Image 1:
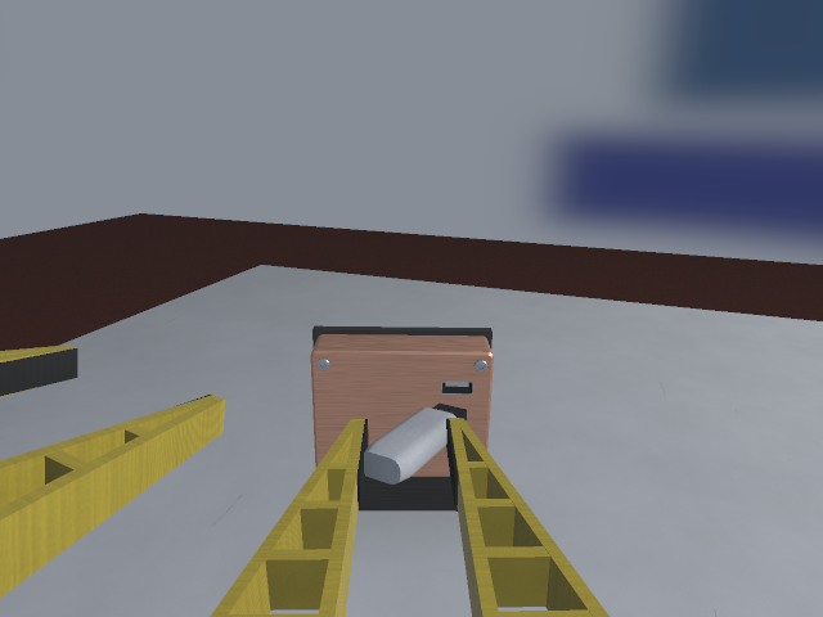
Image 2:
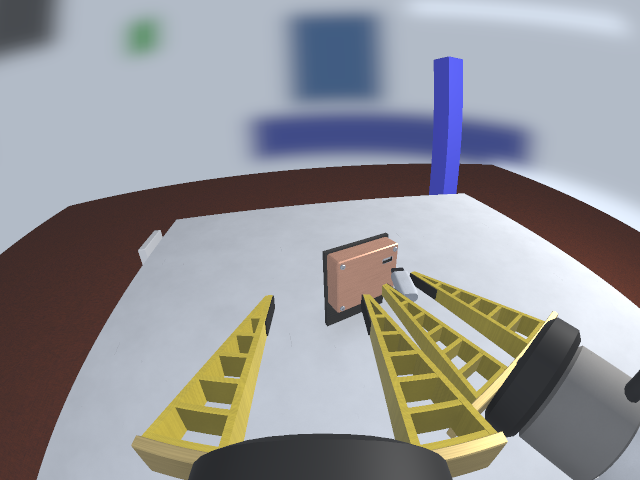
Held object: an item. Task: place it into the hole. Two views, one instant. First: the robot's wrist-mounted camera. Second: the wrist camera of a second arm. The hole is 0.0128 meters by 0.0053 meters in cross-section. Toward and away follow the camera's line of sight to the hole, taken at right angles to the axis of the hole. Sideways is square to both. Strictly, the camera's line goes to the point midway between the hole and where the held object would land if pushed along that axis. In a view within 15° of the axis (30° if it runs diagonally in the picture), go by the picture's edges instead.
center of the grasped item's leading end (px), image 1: (452, 411)
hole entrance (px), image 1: (457, 387)
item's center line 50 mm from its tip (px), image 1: (383, 465)
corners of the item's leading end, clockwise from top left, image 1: (439, 402), (467, 409), (466, 420), (438, 413)
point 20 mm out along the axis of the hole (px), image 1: (462, 411)
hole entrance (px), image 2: (387, 260)
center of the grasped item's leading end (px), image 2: (396, 269)
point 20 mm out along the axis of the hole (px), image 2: (400, 268)
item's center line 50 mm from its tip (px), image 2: (409, 296)
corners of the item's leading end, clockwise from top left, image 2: (391, 268), (402, 267), (402, 271), (390, 272)
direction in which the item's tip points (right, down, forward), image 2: [0.04, -0.35, 0.93]
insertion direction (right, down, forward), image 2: [-0.47, -0.37, 0.80]
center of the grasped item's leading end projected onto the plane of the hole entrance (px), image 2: (384, 261)
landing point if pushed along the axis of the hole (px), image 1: (449, 389)
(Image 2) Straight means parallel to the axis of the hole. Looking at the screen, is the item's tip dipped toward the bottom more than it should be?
No
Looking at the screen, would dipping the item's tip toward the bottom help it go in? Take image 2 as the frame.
Yes
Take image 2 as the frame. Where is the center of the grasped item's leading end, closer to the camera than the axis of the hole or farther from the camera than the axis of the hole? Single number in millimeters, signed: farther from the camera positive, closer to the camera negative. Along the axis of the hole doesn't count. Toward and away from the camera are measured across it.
-2
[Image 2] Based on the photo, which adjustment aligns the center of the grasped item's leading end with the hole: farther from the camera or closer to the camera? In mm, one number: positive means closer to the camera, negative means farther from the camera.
-2
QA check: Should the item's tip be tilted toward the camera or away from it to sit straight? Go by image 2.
The tip should be tilted 27° toward the camera.
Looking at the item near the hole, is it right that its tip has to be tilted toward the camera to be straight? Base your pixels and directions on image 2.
Yes
